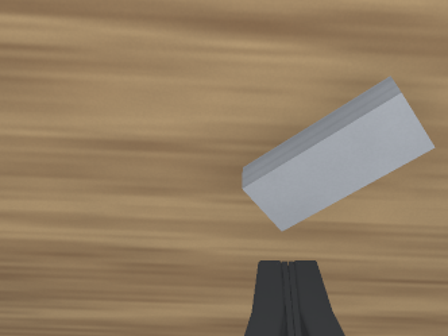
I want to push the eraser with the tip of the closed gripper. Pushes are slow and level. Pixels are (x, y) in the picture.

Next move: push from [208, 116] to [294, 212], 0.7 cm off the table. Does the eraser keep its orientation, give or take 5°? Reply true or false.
false
